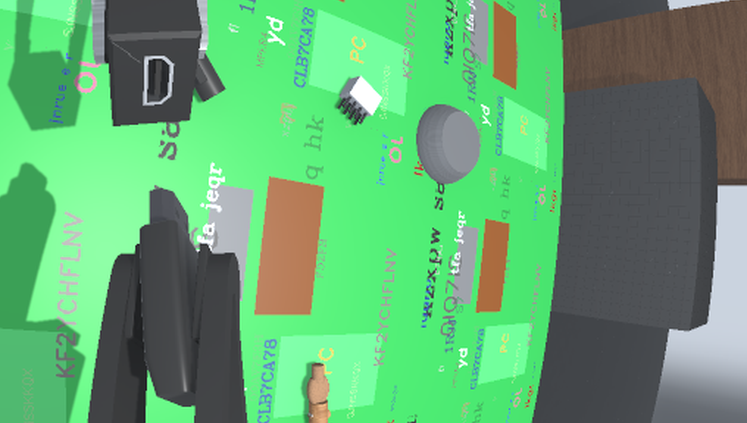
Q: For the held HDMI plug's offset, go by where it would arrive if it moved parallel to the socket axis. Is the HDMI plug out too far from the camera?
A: Yes
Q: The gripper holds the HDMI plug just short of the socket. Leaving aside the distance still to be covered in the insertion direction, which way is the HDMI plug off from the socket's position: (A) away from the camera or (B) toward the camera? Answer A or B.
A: A
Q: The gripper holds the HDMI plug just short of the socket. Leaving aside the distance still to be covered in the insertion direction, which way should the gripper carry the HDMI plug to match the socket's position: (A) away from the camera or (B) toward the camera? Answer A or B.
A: B
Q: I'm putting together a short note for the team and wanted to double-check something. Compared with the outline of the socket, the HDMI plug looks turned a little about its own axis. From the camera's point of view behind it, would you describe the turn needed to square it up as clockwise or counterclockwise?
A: Clockwise
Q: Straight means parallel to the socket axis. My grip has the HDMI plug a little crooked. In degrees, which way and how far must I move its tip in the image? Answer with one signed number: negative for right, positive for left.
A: 5°
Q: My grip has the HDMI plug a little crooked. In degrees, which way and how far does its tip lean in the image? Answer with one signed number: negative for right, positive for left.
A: -5°
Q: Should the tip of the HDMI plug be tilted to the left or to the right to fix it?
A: The tip should be tilted to the left.
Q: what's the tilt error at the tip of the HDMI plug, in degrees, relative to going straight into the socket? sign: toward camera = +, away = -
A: -3°
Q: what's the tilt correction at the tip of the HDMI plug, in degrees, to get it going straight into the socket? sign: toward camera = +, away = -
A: +3°
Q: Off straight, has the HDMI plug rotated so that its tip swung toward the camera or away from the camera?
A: Away from the camera
